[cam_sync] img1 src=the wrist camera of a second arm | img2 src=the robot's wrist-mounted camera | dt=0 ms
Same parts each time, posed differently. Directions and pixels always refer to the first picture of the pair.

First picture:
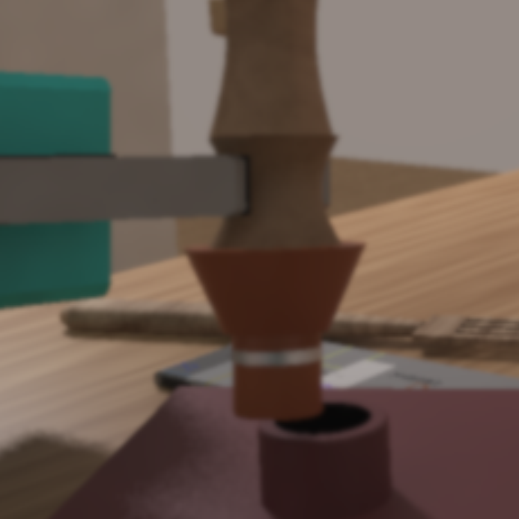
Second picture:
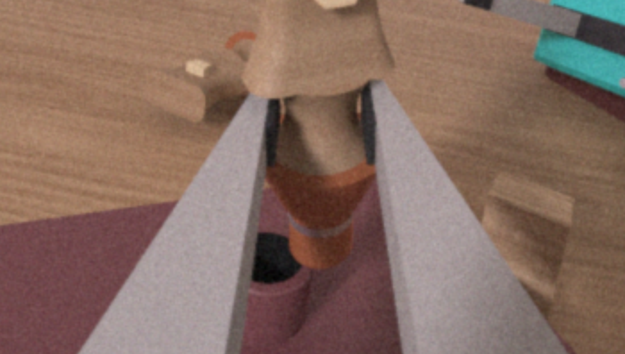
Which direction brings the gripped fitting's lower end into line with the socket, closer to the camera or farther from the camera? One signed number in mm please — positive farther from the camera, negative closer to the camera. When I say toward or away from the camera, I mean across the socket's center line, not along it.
9
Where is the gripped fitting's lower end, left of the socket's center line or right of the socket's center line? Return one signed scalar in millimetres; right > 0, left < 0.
-7
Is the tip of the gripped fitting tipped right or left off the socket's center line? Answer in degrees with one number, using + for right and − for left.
-2
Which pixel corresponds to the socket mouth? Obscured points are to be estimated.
[323, 418]

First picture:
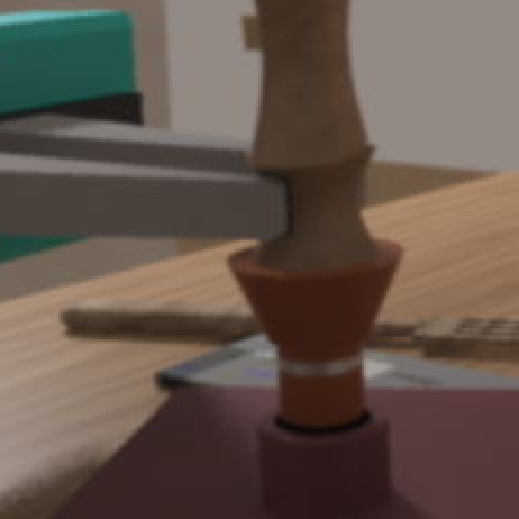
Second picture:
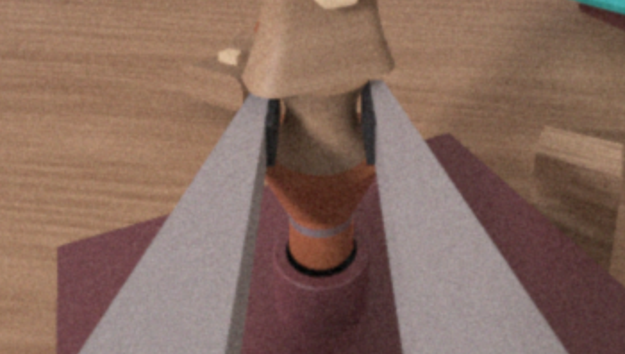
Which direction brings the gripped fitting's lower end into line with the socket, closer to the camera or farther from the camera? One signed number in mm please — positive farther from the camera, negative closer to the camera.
0
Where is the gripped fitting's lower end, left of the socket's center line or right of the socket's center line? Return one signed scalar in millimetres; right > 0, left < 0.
0
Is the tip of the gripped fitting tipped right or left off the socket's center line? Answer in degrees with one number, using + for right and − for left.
0
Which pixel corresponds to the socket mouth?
[323, 418]

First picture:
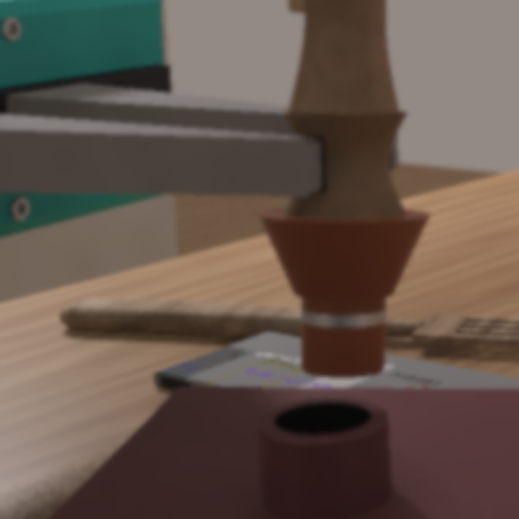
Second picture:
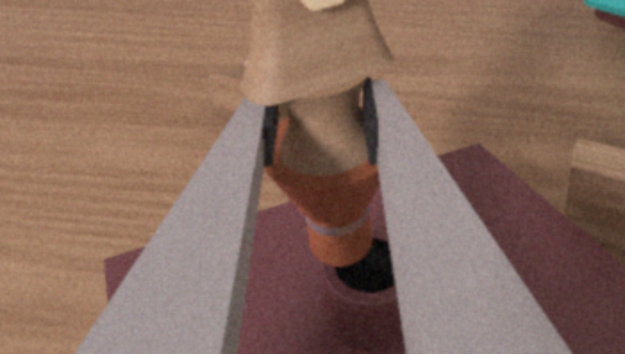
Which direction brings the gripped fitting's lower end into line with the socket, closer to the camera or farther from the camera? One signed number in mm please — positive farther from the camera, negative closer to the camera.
-5
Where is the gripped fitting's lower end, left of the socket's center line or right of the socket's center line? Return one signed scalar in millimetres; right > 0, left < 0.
4
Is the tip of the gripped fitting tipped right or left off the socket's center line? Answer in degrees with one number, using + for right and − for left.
-3
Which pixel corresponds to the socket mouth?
[323, 418]
